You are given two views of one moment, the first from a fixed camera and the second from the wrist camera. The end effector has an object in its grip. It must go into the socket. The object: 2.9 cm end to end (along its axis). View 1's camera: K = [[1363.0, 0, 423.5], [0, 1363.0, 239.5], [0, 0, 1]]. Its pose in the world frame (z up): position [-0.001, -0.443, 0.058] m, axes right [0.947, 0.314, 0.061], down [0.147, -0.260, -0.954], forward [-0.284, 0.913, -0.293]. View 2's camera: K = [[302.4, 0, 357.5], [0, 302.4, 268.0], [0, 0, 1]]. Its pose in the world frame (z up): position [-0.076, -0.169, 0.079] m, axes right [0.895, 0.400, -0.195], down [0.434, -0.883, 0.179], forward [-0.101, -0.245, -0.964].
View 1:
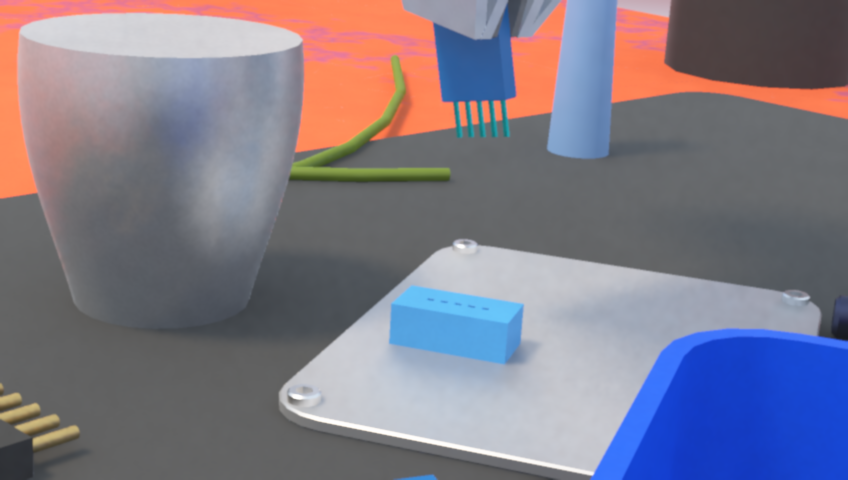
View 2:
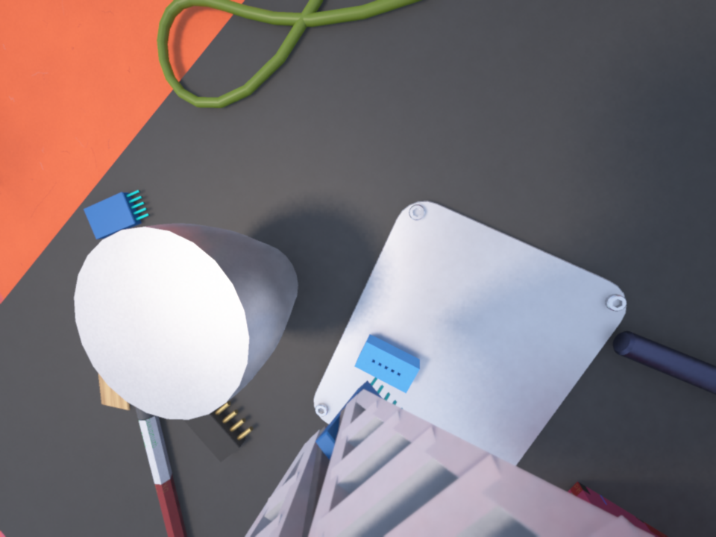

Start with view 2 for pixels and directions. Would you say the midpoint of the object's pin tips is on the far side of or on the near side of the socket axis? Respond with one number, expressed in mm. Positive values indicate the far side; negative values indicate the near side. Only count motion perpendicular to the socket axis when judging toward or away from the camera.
-9
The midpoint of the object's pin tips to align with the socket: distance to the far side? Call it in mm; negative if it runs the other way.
9
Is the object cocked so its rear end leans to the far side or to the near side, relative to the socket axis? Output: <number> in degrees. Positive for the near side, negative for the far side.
5
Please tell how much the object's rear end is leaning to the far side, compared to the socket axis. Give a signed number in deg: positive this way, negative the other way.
-5
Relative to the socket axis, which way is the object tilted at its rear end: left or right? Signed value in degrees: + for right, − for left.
-10
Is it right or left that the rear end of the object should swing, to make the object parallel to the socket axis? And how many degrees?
10° right
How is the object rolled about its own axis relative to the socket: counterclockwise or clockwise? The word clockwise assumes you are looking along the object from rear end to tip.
Clockwise
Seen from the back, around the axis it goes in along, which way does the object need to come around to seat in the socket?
Counterclockwise
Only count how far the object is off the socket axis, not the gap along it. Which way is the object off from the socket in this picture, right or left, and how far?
Right, 2 mm
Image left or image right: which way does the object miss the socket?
Image right
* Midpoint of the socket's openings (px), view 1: (458, 303)
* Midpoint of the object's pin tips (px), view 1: (482, 137)
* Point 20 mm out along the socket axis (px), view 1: (466, 194)
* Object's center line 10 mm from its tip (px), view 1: (476, 80)
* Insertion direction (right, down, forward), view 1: [-0.06, 0.95, 0.29]
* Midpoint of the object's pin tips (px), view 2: (388, 393)
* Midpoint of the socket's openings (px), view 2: (386, 367)
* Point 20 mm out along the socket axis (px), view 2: (379, 400)
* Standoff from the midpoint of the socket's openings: 28 mm
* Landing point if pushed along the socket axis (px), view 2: (396, 347)
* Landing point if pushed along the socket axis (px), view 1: (471, 288)
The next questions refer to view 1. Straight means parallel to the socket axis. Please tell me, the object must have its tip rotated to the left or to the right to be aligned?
To the left.
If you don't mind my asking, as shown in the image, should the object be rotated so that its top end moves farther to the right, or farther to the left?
Its top end should move 10° farther to the right.
